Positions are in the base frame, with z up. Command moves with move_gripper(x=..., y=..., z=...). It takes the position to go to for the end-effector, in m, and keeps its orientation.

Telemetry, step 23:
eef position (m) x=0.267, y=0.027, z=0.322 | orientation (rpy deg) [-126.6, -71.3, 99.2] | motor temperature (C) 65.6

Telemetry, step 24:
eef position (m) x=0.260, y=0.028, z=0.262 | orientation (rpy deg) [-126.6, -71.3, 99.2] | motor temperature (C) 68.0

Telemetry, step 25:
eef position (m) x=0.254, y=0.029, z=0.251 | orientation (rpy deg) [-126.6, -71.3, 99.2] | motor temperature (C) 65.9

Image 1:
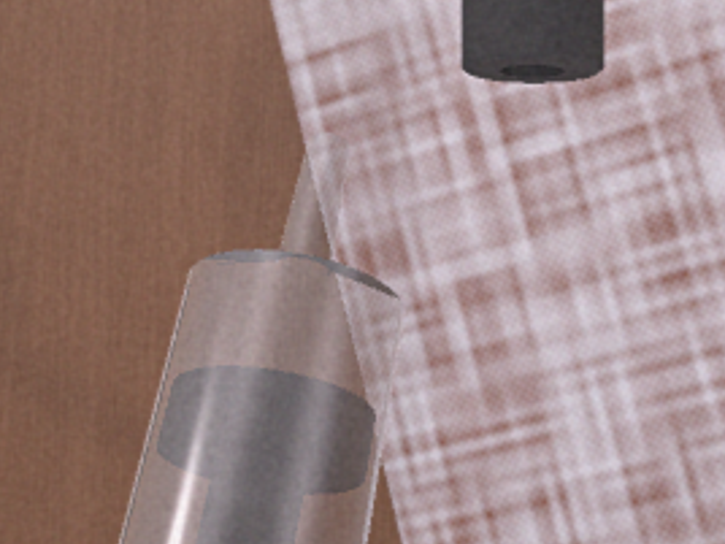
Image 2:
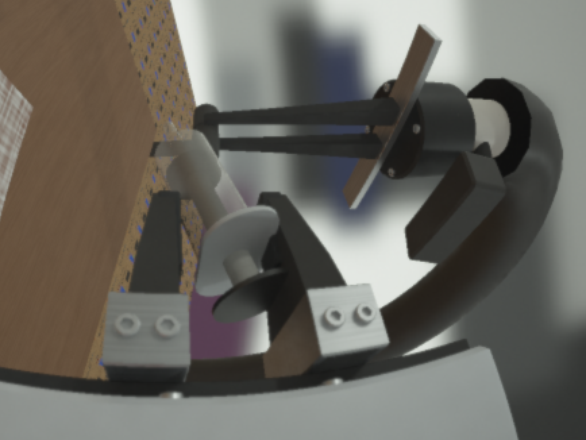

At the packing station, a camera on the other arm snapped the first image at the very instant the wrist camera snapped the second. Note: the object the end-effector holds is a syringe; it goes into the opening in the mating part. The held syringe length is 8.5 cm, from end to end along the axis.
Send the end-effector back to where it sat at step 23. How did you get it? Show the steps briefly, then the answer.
Now at x=0.254, y=0.029, z=0.251
Move by x=0.013, y=-0.002, z=0.071
x: 0.254 + 0.013 = 0.267
y: 0.029 - 0.002 = 0.027
z: 0.251 + 0.071 = 0.322
Answer: move_gripper(x=0.267, y=0.027, z=0.322)
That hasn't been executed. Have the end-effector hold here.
move_gripper(x=0.254, y=0.029, z=0.251)
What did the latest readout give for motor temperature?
65.9 C
